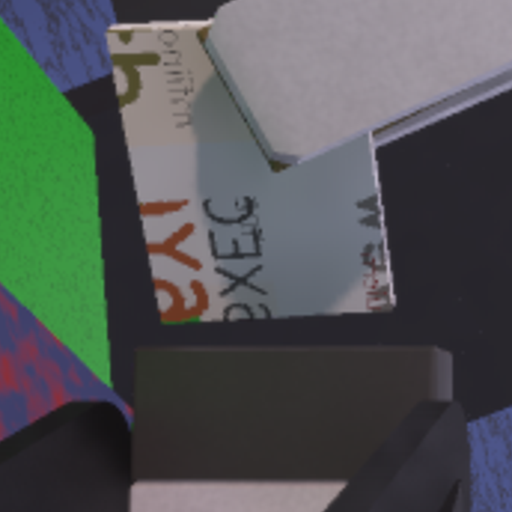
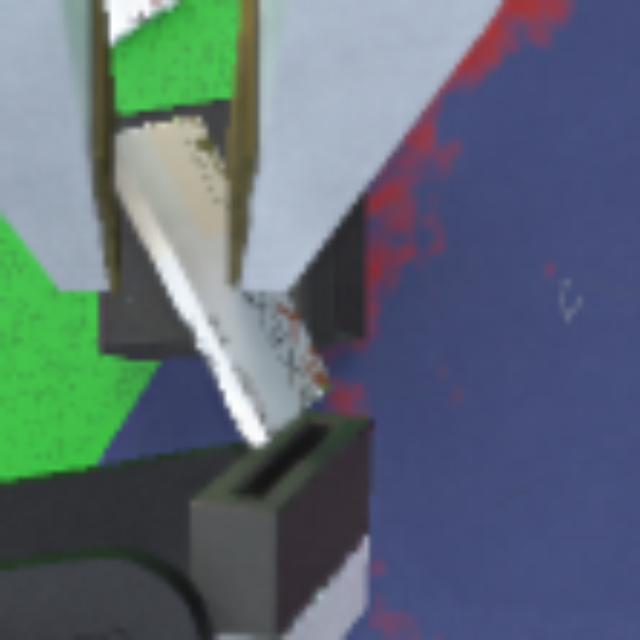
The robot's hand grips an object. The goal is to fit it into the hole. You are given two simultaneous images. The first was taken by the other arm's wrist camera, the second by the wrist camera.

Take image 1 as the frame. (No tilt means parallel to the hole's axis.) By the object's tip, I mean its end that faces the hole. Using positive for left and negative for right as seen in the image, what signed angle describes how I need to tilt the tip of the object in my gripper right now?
9°

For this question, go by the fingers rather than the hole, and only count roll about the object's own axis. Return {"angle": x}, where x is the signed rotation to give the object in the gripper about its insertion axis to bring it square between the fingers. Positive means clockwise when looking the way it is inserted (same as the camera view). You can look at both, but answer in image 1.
{"angle": -24}

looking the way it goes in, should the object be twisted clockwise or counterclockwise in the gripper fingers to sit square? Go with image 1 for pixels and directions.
counterclockwise

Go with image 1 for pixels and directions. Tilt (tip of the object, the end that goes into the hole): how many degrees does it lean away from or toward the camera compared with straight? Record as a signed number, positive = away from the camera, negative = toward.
29°

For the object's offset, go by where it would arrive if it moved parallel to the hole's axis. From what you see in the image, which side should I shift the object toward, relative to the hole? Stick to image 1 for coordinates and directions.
The right

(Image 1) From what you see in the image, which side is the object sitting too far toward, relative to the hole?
The left

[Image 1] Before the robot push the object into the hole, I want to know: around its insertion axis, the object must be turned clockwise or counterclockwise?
Clockwise

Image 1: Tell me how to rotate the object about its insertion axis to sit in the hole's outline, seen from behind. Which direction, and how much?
Clockwise, 4 degrees

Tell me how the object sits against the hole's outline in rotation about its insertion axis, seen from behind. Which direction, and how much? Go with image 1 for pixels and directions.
Counterclockwise, 4 degrees
